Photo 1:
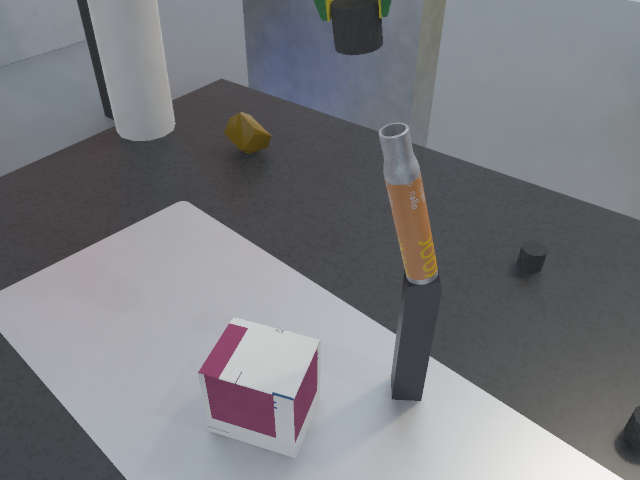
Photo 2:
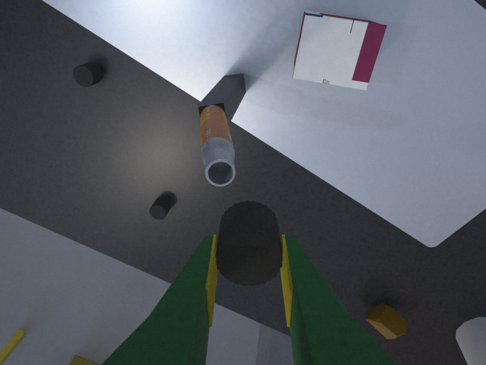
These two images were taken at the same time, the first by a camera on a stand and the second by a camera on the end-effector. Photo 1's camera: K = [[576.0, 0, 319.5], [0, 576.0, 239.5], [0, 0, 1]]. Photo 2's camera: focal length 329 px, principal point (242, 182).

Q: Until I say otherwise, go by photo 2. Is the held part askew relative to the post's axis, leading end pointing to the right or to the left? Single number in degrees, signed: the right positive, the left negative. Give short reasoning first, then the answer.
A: Leading end at (249, 225)
20 mm back along its center line: (249, 259)
If it were straight, that would be at (256, 258)
The difference has a component of 7.6 px to the left
At about 2.89 px/mm, that's 7.6 / 2.89 = 2.6 mm
Its rear end leans asin(2.6 / 20) = 7° that way, so its leading end points to the right
So: 7
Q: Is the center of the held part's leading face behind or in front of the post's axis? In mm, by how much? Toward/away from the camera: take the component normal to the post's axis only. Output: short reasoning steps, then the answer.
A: Photo 2: leading end at (249, 225), post at (220, 173)
Photo 1: leading end at (358, 45), post at (393, 129)
Let g be the gap along the axis, d the offset away from photo 2's camera, and s the offset to the right in photo 2
s ≈ 8.3 mm
In photo 2 it looks 22.2 mm out along the axis: 0.44 g + 0.9 d - 0.05 s = 22.2
In photo 1 it looks 42.6 mm out along the axis: 0.89 g + 0.46 d + 0.02 s = 42.6
Solving: g = 46.4 mm, d = 2.4 mm
So: behind, 2.4 mm
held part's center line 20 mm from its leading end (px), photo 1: (355, 3)
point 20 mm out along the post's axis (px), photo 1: (386, 94)
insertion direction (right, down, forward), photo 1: [0.25, 0.77, 0.59]
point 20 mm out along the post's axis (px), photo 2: (223, 191)
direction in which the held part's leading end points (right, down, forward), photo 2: [0.01, -0.46, 0.89]
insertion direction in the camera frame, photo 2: [-0.12, -0.46, 0.88]
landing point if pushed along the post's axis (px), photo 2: (237, 174)
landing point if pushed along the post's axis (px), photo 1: (377, 130)
